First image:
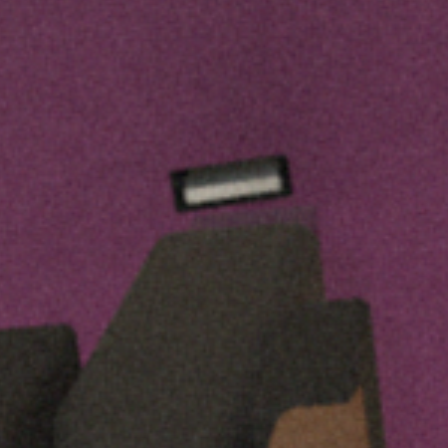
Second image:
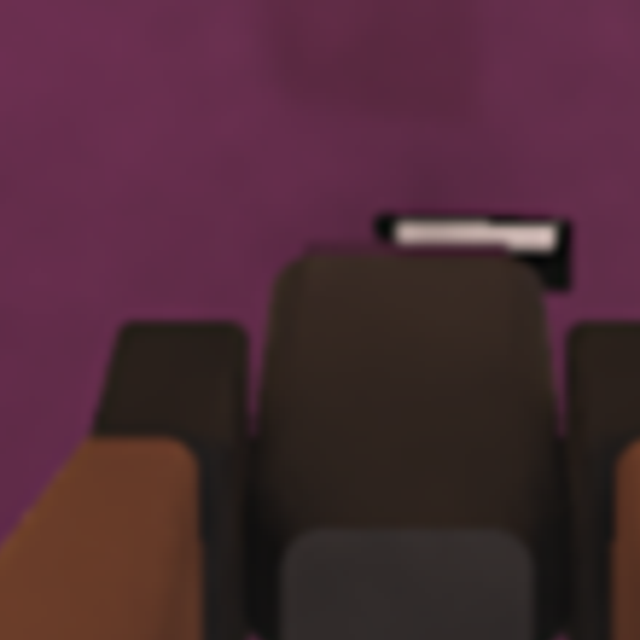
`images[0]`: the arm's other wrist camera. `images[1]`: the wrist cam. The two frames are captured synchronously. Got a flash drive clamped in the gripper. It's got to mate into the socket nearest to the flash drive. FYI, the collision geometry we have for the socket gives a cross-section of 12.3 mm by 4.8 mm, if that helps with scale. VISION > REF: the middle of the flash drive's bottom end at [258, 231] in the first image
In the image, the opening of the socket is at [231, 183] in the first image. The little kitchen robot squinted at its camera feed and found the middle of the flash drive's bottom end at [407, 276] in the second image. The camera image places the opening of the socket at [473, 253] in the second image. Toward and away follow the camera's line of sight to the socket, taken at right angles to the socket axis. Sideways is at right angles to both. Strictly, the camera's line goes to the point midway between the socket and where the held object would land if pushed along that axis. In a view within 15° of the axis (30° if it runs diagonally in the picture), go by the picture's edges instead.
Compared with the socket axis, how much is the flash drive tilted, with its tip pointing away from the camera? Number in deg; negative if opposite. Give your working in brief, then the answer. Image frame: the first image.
Tip at [258, 231]
30 mm back along its center line: [205, 366]
If it were straight, that would be at [261, 358]
The difference has a component of 7.6 px away from the camera
At about 12.02 px/mm, that's 7.6 / 12.02 = 0.6 mm
Its back end leans asin(0.6 / 30) = 1° that way, so its tip points towards the camera
So: -1
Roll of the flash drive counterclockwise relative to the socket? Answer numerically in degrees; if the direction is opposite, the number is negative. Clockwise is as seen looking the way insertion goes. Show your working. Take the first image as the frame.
Across its tip, its midline runs from [197, 236] to [319, 225]
Matched to the socket, that would run from [197, 237] to [319, 224]
So it's rolled about 1° clockwise
So: -1
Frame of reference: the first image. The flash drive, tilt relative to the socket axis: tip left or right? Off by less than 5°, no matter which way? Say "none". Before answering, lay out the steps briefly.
Tip at [258, 231]
30 mm back along its center line: [205, 366]
If it were straight, that would be at [261, 358]
The difference has a component of 56.6 px left
At about 13.08 px/mm, that's 56.6 / 13.08 = 4.3 mm
Its back end leans asin(4.3 / 30) = 8° that way, so its tip points right
So: Right
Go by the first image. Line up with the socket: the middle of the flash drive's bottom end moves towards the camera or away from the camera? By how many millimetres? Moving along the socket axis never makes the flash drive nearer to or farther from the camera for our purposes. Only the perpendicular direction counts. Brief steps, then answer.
The first image: tip at [258, 231], socket at [231, 183]
The second image: tip at [407, 276], socket at [473, 253]
Let g be the gap along the axis, d the offset away from the first image's camera, and s the offset to the right in the first image
s ≈ 2.7 mm
In the first image it looks 4.5 mm out along the axis: 0.3 g + 0.95 d - 0.03 s = 4.5
In the second image it looks 2.8 mm out along the axis: 0.31 g - 0.92 d + 0.25 s = 2.8
Solving: g = 10.9 mm, d = 1.4 mm
So: 1.4 mm towards
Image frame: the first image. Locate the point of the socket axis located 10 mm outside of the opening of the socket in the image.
[230, 214]
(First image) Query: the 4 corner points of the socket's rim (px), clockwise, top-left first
[168, 170], [287, 152], [294, 196], [175, 214]
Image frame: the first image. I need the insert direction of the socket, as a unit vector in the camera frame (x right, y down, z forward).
[-0.15, -0.22, 0.96]
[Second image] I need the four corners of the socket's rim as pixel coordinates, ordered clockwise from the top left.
[373, 213], [572, 217], [573, 293], [375, 288]
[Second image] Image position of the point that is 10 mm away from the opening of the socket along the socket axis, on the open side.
[451, 301]
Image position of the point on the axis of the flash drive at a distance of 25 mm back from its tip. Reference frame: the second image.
[407, 418]
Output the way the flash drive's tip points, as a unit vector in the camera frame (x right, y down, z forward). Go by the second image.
[0.00, -0.25, 0.97]
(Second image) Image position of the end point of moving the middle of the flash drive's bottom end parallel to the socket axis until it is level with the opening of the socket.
[433, 224]
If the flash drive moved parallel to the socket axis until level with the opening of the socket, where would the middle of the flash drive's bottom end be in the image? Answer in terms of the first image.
[257, 196]
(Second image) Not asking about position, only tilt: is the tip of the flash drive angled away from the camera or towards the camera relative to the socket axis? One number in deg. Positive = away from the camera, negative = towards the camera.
4
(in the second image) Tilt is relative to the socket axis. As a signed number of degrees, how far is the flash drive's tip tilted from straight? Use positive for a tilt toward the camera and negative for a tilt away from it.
-4°
